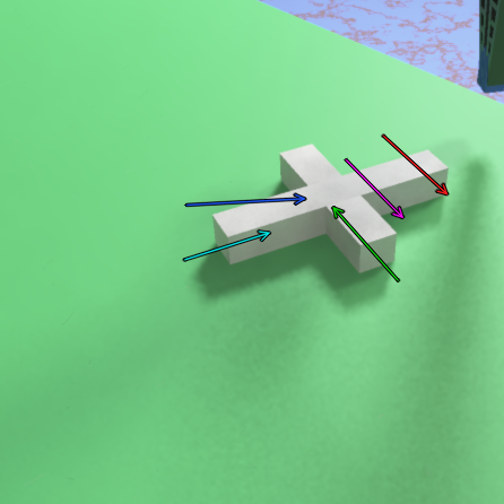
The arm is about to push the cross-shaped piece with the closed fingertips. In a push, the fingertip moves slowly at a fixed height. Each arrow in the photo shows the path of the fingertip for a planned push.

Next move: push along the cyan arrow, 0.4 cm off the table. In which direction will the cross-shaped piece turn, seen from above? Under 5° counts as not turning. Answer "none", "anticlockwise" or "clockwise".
none
